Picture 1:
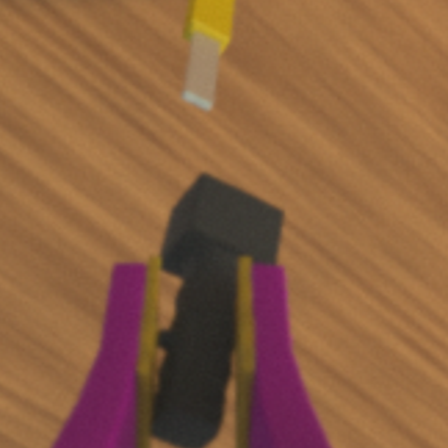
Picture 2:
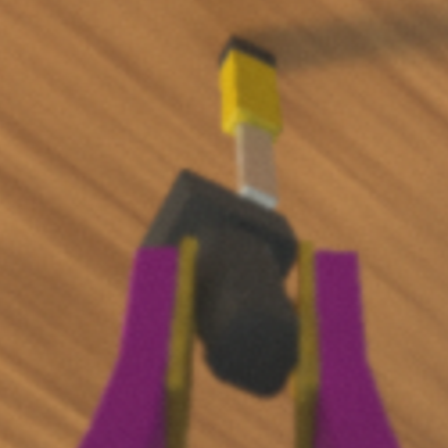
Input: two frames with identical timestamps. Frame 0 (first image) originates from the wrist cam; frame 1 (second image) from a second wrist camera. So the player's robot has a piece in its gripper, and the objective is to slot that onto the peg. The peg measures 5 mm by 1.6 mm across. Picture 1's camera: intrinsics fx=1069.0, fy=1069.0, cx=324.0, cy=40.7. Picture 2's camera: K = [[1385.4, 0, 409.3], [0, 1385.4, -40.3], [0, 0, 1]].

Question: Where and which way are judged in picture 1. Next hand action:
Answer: Swing the piece's tail end 4.8° right and 10.9° toward the camera, pivoting on its leading end. Move the piece 0.0065 m left and 0.0056 m toward the camera. Then guide it straight on.
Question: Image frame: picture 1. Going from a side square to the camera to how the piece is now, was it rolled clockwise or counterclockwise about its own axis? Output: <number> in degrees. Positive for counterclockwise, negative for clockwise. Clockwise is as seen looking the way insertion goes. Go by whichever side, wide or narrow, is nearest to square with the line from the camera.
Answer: -21.2
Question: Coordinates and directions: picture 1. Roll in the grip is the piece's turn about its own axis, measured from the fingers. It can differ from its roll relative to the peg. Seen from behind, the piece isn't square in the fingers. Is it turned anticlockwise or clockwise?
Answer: clockwise
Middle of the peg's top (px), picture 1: x=196, y=102
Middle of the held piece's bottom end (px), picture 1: x=227, y=209
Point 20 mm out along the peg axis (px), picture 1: x=186, y=175
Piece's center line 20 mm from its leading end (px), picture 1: x=205, y=322
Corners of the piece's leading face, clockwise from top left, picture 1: x=202, y=168, x=287, y=209, x=251, y=248, x=169, y=209
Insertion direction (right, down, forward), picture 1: [-0.03, -0.47, 0.88]
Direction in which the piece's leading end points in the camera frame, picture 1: [0.08, -0.61, 0.78]
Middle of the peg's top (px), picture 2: x=259, y=199
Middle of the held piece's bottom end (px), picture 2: x=214, y=231
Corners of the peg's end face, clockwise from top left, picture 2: x=245, y=186, x=279, y=202, x=273, y=212, x=239, y=196
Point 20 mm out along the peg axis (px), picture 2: x=266, y=279
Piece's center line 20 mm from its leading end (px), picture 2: x=236, y=292
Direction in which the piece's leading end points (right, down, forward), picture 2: [-0.24, -0.12, 0.96]
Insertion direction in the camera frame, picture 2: [-0.14, -0.30, 0.94]
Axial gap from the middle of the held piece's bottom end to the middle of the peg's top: 0.0196 m
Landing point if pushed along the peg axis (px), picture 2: x=212, y=157
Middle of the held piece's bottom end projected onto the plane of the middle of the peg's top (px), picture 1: x=233, y=136
